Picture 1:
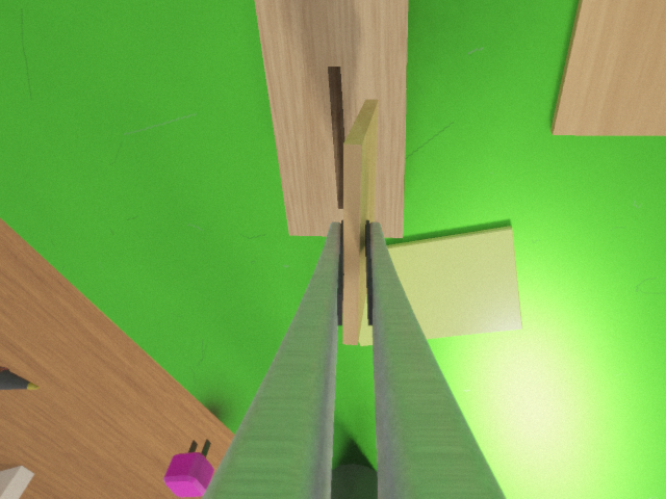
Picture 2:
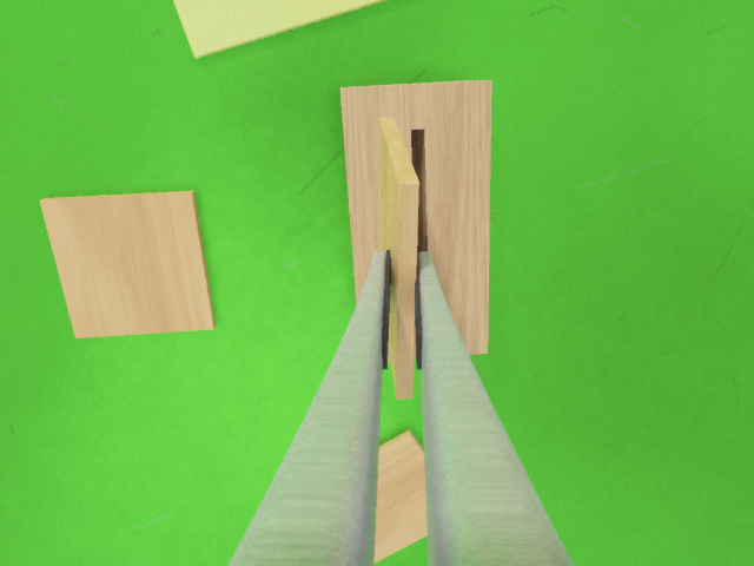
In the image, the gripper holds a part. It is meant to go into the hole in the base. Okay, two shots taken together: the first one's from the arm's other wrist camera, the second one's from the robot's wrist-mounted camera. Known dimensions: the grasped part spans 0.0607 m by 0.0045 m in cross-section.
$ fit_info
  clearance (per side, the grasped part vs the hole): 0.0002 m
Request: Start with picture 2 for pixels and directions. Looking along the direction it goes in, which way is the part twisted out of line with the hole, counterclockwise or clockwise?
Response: It's twisted 2.2° clockwise out of line.
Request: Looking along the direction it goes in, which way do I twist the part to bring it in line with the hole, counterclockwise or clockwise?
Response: Twist it 2.2° counterclockwise.
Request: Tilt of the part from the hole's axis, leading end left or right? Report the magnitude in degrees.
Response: 0.7° left
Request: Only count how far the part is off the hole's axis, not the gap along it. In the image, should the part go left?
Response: No
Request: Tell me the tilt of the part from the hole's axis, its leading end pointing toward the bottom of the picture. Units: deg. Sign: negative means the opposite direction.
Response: -9.6
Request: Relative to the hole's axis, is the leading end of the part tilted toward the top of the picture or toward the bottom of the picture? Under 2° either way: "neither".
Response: up
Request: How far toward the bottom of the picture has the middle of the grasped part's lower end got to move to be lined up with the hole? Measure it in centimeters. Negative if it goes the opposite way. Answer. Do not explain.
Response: 0.62
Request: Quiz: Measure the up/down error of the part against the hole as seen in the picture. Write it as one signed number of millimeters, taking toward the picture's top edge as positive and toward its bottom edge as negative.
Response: +6.2 mm
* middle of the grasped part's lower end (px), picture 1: (369, 182)
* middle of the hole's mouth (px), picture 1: (339, 144)
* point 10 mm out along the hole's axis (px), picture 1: (335, 155)
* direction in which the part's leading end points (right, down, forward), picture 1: [0.13, -0.46, 0.88]
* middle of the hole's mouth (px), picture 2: (420, 214)
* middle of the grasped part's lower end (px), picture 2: (386, 209)
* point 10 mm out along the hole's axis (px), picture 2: (423, 220)
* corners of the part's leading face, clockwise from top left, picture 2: (379, 117), (393, 116), (392, 287), (380, 288)
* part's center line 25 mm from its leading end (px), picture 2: (393, 241)
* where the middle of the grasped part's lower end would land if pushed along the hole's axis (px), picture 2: (382, 198)
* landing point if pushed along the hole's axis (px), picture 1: (373, 160)
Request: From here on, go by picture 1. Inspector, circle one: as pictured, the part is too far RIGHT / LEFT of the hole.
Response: Right
